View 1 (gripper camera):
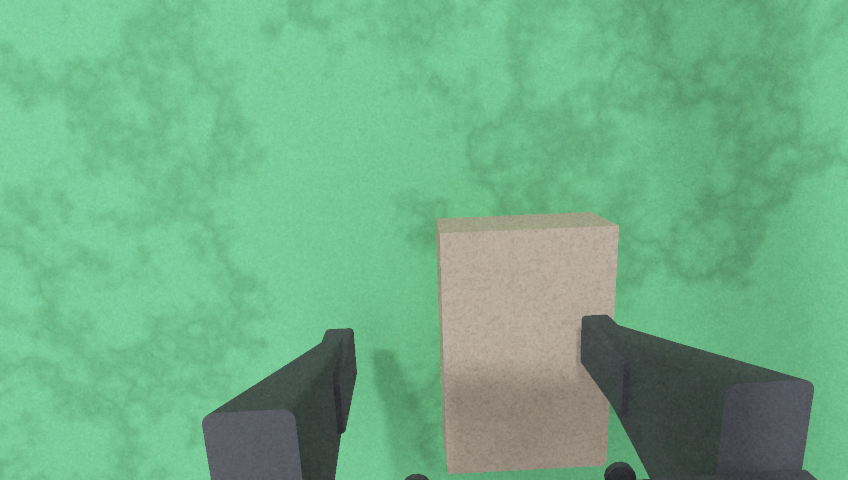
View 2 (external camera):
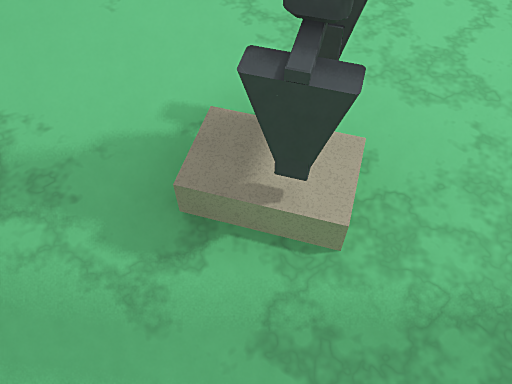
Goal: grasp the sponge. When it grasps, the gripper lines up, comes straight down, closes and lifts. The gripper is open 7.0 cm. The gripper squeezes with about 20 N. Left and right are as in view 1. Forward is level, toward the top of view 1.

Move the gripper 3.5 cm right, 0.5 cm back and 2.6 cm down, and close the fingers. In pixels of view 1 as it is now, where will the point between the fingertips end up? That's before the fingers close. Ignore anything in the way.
[555, 324]

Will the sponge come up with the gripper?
No

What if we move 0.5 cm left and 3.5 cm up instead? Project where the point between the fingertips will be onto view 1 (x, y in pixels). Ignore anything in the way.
[463, 409]

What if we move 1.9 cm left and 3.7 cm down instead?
[407, 304]

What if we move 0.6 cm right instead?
[486, 345]
